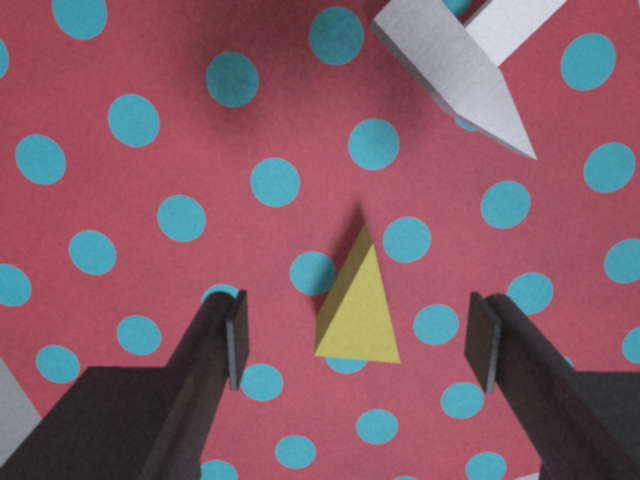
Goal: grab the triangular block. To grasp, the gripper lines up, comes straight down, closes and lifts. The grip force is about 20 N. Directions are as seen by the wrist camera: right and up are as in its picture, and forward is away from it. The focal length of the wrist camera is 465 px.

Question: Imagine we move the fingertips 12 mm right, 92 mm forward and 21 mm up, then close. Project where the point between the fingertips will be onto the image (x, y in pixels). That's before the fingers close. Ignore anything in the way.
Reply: [367, 247]

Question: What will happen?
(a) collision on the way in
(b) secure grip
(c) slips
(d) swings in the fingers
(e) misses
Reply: b
